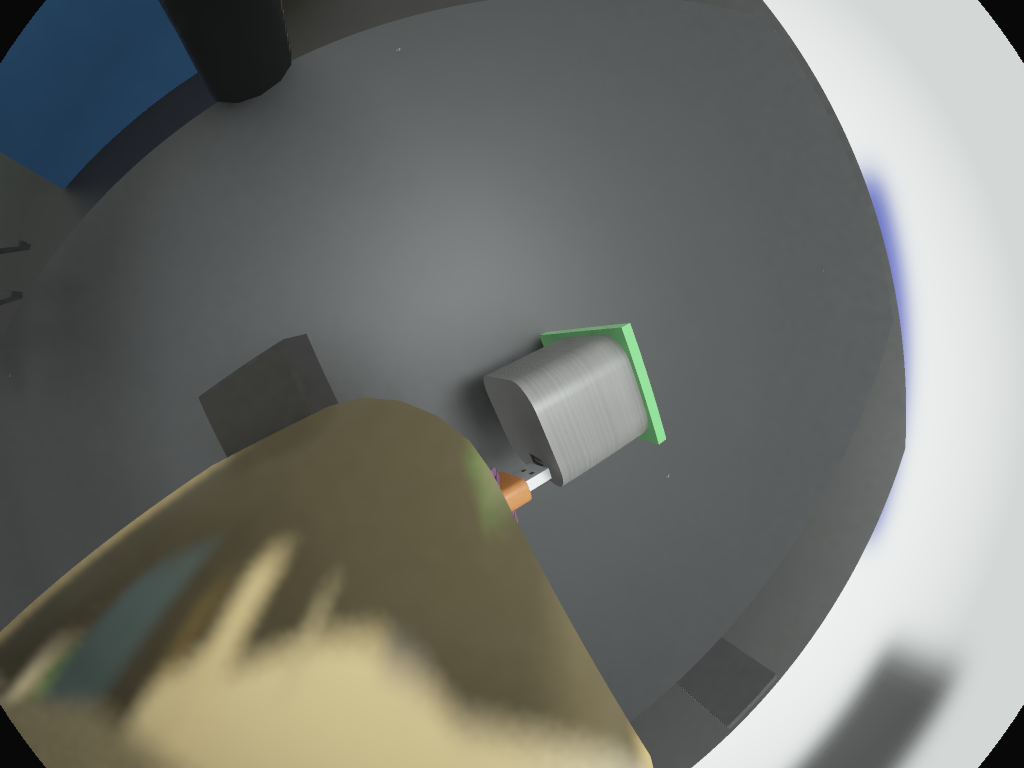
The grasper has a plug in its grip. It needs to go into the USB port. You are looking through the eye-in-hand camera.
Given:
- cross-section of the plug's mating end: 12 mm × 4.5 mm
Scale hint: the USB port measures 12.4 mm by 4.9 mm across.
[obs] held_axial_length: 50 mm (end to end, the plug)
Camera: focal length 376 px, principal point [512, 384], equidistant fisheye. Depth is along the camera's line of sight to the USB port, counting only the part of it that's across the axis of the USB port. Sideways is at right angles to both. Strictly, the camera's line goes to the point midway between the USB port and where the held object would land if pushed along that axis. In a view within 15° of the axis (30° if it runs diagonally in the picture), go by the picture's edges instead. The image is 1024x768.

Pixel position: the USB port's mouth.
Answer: [537, 461]
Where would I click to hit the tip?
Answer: [540, 470]
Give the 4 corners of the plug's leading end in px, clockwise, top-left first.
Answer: [530, 462], [548, 467], [552, 478], [533, 472]
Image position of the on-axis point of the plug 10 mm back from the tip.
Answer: [520, 482]
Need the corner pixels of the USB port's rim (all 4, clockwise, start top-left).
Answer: [528, 452], [541, 460], [545, 470], [533, 462]
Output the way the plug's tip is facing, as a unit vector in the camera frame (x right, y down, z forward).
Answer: [0.79, -0.34, 0.51]
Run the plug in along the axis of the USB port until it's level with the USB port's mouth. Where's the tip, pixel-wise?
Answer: [547, 466]
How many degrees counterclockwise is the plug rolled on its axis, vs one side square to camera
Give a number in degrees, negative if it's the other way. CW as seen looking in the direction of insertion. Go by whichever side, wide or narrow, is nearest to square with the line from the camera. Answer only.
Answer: -27
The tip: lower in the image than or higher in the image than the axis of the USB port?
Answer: lower
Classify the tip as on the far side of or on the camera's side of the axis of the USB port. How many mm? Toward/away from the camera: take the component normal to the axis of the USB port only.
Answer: 9 mm to the camera's side
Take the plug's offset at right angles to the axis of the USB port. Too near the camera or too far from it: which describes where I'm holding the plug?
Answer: Too near the camera.
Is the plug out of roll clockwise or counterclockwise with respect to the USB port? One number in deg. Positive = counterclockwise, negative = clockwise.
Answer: 0
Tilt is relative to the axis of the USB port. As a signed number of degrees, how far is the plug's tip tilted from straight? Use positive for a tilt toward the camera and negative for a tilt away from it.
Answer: -15°
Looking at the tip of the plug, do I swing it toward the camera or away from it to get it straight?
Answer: Toward
